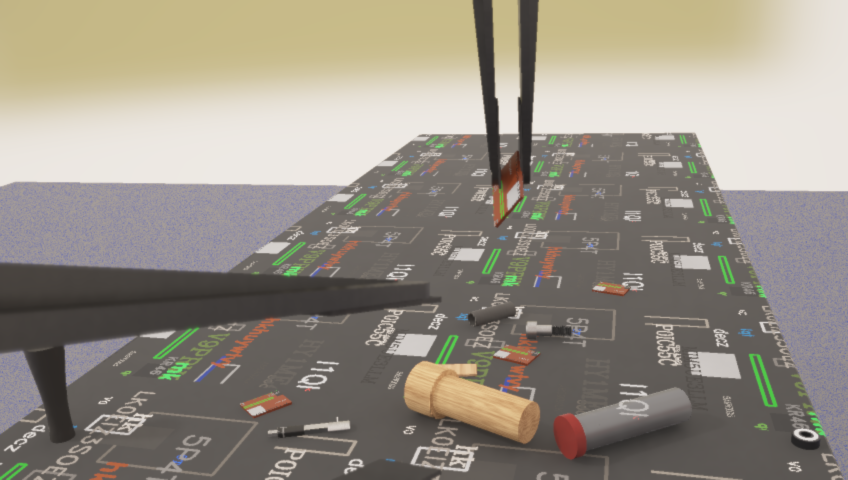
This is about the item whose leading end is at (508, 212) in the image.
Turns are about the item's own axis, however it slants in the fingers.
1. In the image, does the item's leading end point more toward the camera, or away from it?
toward
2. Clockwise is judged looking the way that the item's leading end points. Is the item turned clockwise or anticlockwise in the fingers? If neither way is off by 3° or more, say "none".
anticlockwise
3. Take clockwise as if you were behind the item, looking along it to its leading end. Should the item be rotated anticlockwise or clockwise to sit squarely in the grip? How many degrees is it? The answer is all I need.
clockwise, 32°
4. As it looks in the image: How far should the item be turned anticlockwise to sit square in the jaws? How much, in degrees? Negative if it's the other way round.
32
